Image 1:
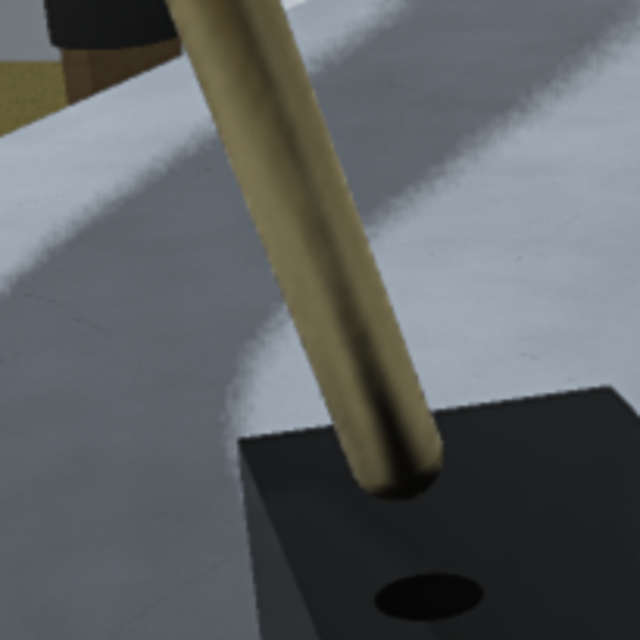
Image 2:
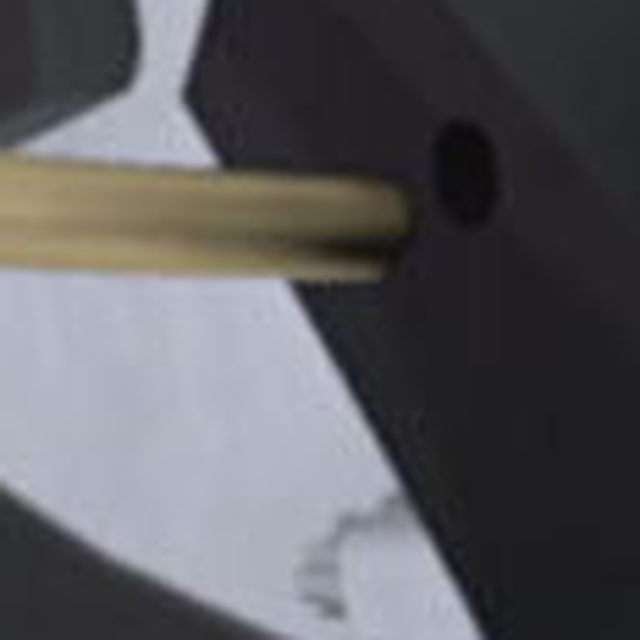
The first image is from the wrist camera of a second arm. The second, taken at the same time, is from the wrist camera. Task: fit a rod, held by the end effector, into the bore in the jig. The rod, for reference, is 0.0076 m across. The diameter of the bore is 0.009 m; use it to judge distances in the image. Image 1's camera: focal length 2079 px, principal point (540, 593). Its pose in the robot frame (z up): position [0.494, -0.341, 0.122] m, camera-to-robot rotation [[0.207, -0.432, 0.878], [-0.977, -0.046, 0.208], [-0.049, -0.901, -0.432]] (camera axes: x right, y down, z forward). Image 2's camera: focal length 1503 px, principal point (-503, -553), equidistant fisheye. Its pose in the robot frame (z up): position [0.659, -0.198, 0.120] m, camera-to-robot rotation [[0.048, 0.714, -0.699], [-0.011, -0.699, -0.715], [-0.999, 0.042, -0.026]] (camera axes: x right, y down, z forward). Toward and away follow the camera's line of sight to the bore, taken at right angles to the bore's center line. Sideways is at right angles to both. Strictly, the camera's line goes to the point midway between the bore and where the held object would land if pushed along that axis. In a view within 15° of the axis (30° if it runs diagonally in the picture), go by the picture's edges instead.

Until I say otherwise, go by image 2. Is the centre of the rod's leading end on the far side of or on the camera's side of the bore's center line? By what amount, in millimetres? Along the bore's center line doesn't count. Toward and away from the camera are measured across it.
2.2 mm to the camera's side

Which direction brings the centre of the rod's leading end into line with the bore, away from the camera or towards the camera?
away

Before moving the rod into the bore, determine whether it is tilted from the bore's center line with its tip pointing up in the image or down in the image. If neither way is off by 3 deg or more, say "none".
down

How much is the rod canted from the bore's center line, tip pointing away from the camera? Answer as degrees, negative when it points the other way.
+10

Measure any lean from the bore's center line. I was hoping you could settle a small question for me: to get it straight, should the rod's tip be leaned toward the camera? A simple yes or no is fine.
Yes
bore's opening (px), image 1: (429, 596)
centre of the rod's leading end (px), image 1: (410, 492)
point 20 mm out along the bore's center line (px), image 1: (410, 363)
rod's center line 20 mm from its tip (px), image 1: (328, 276)
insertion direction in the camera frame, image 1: [0.05, 0.90, 0.43]
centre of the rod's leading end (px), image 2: (403, 227)
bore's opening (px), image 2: (465, 173)
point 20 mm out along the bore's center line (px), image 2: (239, 234)
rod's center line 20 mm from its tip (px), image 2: (177, 222)
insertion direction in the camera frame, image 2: [1.00, -0.04, 0.03]
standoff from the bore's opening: 7.9 mm
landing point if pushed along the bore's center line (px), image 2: (488, 201)
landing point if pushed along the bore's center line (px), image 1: (417, 580)

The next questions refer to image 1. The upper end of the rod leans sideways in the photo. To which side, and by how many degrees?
Left, 14°

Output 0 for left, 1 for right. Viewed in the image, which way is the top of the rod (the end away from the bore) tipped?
0
